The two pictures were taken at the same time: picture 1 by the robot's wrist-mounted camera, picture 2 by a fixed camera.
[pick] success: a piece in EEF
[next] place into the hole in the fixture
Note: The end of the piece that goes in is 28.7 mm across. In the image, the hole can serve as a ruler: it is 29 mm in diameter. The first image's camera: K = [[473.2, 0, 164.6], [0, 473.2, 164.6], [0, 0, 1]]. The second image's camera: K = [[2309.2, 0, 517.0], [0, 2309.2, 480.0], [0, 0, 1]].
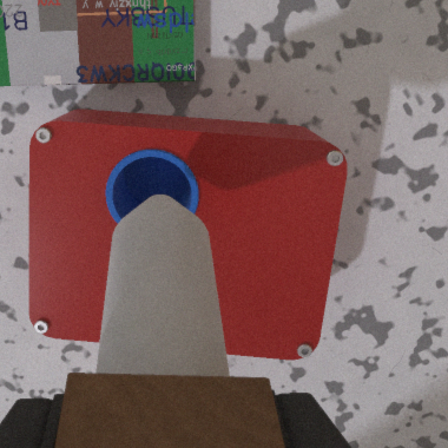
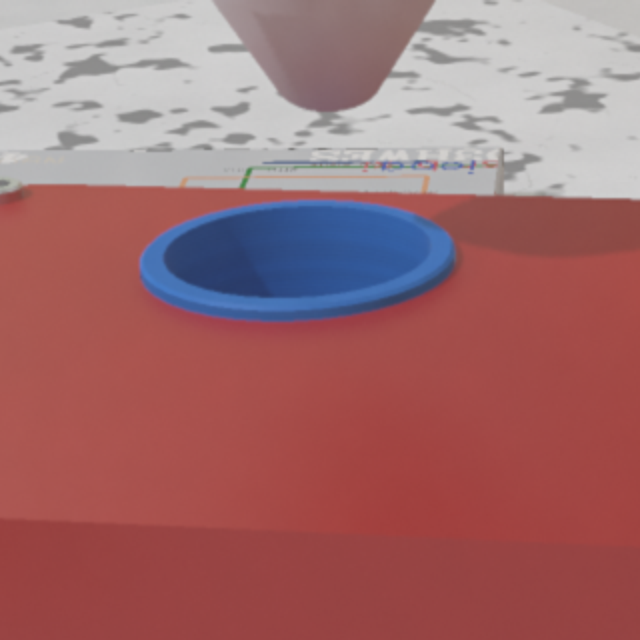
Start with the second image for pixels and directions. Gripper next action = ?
Tilt the piece's back end 18.8° to the far side, pivoting on its tip. Shift the piece 4.3 mm left and 0.7 mm to the near side. Then push it straight in.
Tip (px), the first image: [160, 208]
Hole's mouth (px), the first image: [151, 195]
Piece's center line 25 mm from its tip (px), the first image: [161, 262]
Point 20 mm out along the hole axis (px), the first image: [147, 213]
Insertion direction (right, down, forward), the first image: [0.05, -0.23, 0.97]
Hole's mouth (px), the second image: [297, 249]
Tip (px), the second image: [328, 81]
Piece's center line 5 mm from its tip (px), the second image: [327, 41]
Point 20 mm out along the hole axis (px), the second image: [286, 68]
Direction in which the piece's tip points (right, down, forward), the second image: [-0.03, 0.71, 0.70]
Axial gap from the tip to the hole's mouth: 18.3 mm
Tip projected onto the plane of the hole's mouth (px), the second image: [337, 245]
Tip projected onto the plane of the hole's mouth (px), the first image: [163, 192]
